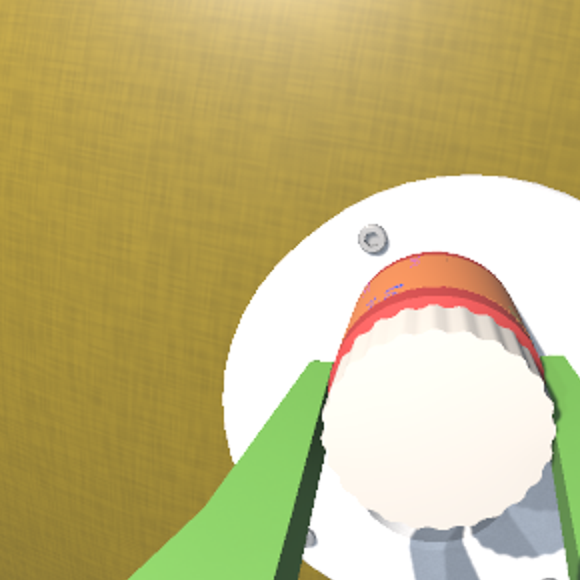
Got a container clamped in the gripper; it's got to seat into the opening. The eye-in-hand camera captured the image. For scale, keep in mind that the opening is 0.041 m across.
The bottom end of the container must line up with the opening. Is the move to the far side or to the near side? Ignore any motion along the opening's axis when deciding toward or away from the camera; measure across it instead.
Far side
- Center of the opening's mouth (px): (434, 486)
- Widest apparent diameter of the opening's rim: 159 px
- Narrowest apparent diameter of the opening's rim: 127 px
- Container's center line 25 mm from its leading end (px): (436, 372)
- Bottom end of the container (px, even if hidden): (434, 329)

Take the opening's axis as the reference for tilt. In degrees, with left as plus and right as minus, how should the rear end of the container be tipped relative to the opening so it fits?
+2°

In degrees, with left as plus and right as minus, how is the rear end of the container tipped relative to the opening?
-2°
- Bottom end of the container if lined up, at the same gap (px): (433, 489)
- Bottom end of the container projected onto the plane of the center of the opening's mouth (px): (435, 327)
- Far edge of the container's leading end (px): (430, 396)
